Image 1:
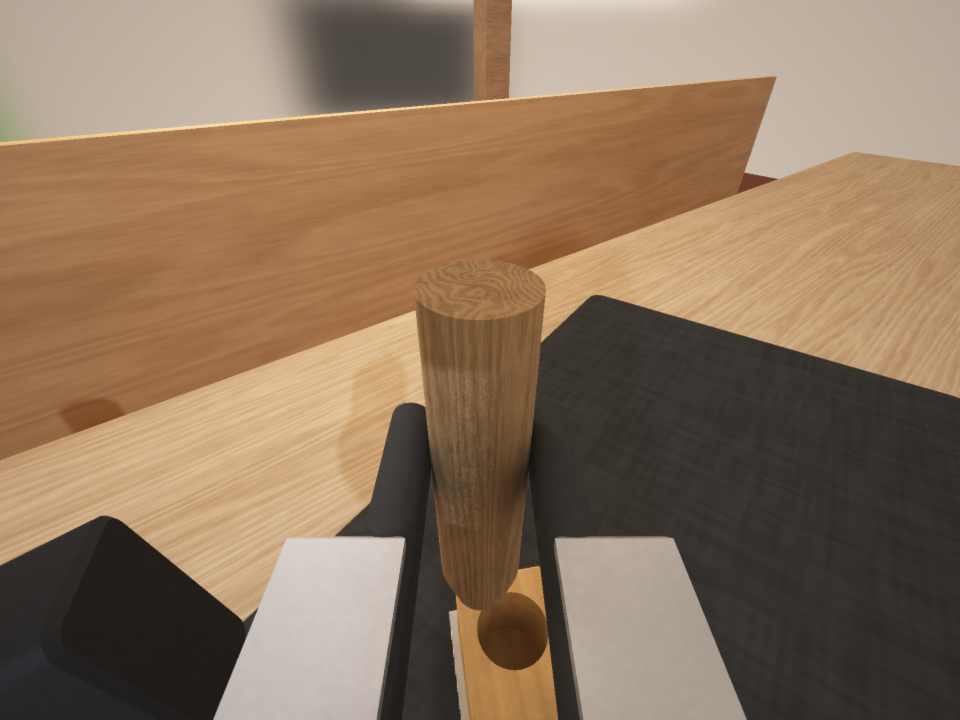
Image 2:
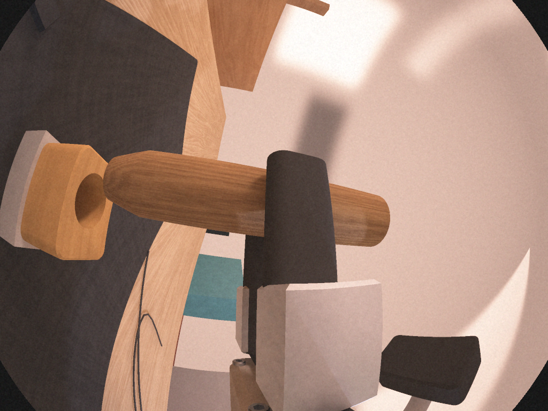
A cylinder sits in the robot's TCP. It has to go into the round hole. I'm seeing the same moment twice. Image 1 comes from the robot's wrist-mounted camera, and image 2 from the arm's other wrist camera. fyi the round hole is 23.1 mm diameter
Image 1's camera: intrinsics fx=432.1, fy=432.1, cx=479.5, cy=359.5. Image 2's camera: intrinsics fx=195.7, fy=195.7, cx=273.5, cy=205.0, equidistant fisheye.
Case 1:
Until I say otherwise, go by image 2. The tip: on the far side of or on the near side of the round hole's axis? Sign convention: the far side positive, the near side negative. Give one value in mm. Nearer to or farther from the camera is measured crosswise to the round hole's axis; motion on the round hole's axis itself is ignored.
-7.3

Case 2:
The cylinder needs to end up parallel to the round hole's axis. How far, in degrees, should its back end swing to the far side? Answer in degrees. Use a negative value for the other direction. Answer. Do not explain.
0.0

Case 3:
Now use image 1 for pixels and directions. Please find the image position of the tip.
(480, 583)

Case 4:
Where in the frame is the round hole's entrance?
(512, 628)

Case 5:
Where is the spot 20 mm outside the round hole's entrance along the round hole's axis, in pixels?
(515, 599)

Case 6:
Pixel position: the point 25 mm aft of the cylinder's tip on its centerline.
(480, 539)

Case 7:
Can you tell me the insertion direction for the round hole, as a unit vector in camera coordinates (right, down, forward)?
[0.00, 0.81, 0.59]

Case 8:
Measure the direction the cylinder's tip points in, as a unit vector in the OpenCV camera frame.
[0.00, 0.81, 0.59]

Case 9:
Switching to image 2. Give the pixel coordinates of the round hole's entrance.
(91, 201)

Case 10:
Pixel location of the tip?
(115, 178)

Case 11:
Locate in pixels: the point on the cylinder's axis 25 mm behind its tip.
(176, 188)

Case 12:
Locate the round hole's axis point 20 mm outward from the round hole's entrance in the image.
(128, 209)

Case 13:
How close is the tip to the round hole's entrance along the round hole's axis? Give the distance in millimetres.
15.7 mm

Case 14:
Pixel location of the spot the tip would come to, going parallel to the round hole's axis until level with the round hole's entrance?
(86, 174)

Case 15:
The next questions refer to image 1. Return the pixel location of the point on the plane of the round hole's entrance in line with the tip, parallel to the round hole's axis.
(480, 606)
